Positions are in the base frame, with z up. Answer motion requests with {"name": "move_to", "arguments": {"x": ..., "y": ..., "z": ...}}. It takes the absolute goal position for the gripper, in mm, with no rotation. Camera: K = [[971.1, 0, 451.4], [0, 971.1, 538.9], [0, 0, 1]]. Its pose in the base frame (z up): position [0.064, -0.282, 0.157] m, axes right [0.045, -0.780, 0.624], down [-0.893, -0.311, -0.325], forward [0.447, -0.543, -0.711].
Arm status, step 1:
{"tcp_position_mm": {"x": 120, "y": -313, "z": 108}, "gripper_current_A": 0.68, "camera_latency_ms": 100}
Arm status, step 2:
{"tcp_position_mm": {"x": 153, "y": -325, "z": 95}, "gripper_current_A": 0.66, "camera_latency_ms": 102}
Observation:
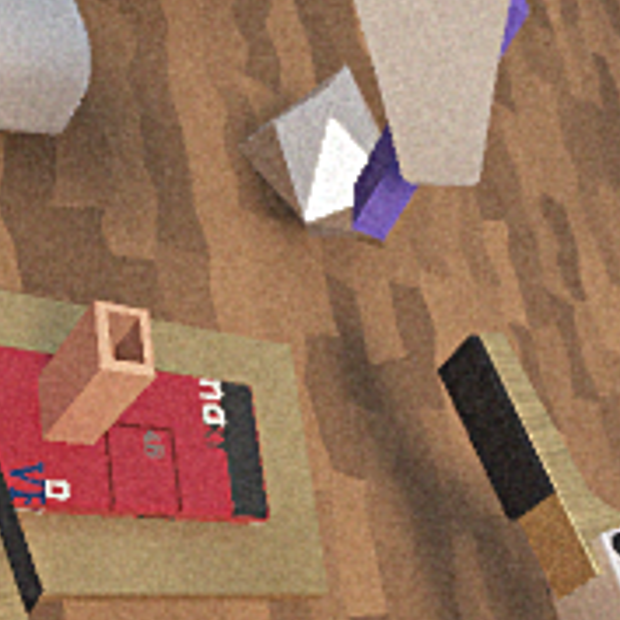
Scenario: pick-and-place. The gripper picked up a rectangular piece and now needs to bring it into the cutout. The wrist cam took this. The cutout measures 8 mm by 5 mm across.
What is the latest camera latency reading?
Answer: 102 ms
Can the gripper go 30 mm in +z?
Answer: {"name": "move_to", "arguments": {"x": 153, "y": -325, "z": 125}}
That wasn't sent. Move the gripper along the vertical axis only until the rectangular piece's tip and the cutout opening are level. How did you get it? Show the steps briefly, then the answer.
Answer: Now at {"x": 153, "y": -325, "z": 95}
Move by {"x": 0, "y": 0, "z": -45}
x: 153 + 0 = 153
y: -325 + 0 = -325
z: 95 - 45 = 50
Answer: {"name": "move_to", "arguments": {"x": 153, "y": -325, "z": 50}}
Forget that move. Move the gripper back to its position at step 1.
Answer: {"name": "move_to", "arguments": {"x": 120, "y": -313, "z": 108}}
